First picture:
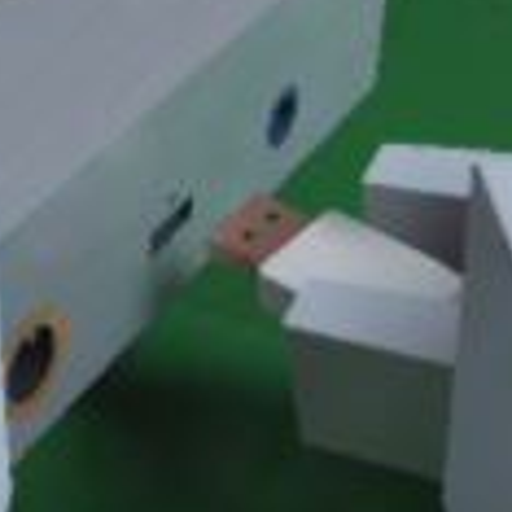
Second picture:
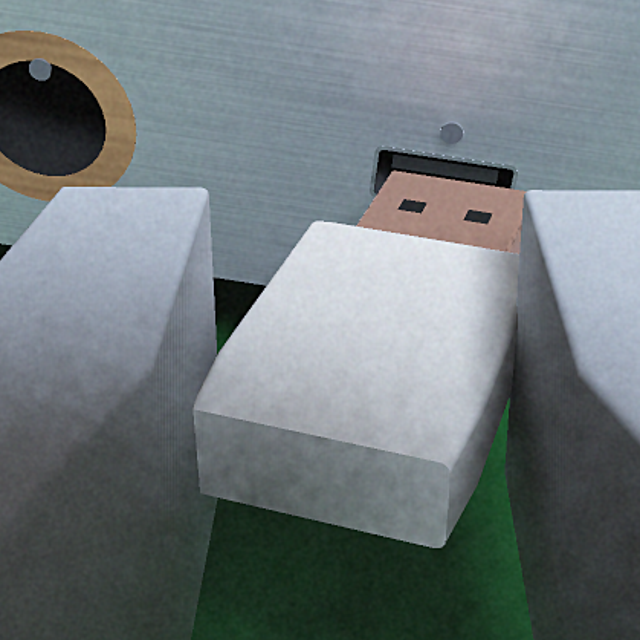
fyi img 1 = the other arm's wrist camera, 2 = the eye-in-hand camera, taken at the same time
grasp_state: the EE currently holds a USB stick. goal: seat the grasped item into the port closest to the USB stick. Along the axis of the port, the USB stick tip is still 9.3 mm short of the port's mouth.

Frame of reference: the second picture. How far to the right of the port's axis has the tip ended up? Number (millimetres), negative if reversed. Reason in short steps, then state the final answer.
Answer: Tip at [460, 204], port at [442, 181]
Gap along the axis ≈ 9.3 mm
Pushed straight in, it lands at [465, 150]
Its miss has a component of 19.2 px to the right
Scale that way ≈ 11.18 px/mm
Offset = 19.2 / 11.18 = 1.7 mm
So: 1.7

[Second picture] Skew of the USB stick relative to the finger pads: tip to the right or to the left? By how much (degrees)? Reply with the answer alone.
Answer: Right, 17°

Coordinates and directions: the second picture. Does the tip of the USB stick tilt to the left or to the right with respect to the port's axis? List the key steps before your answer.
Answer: Tip at [460, 204]
30 mm back along its center line: [348, 416]
If it were straight, that would be at [440, 446]
The difference has a component of 94.5 px to the left
At about 15.76 px/mm, that's 94.5 / 15.76 = 6.0 mm
Its back end leans asin(6.0 / 30) = 12° that way, so its tip points to the right
So: Right

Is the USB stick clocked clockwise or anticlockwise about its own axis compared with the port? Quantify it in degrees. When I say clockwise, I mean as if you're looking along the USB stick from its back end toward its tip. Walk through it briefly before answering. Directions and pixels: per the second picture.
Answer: Across its tip, its midline runs from [391, 193] to [532, 215]
Matched to the port, that would run from [391, 186] to [531, 222]
So it's rolled about 6° anticlockwise
So: Anticlockwise, 6°

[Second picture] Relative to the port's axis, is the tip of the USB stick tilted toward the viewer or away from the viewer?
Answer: Away

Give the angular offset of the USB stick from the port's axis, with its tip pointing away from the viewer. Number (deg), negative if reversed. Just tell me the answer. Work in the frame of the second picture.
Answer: 2

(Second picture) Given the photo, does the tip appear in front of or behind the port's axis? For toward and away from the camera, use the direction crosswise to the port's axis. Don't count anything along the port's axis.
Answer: In front

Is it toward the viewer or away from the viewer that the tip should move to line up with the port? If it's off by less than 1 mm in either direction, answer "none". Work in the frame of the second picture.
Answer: Away
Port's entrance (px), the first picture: [171, 226]
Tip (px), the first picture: [231, 222]
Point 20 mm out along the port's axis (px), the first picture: [288, 270]
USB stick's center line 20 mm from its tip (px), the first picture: [338, 279]
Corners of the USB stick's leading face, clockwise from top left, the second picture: [392, 168], [534, 191], [529, 239], [390, 216]
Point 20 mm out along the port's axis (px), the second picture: [428, 310]
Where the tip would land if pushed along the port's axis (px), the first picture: [176, 202]
